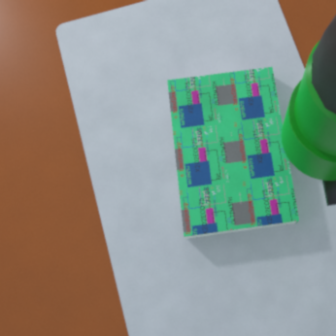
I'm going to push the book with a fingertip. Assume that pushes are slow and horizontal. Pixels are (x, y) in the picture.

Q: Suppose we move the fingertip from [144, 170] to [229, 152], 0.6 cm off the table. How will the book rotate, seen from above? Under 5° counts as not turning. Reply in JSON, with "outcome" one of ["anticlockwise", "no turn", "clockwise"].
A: {"outcome": "no turn"}
